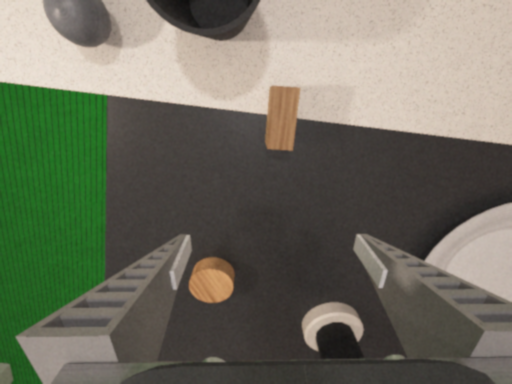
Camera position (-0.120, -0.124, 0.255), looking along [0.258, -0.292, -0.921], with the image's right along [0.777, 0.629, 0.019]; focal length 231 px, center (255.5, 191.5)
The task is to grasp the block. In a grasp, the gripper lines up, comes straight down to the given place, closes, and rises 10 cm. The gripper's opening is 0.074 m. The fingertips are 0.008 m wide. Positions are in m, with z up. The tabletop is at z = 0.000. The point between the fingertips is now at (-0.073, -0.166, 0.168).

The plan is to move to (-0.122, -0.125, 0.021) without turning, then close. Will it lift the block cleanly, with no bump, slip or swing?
No.
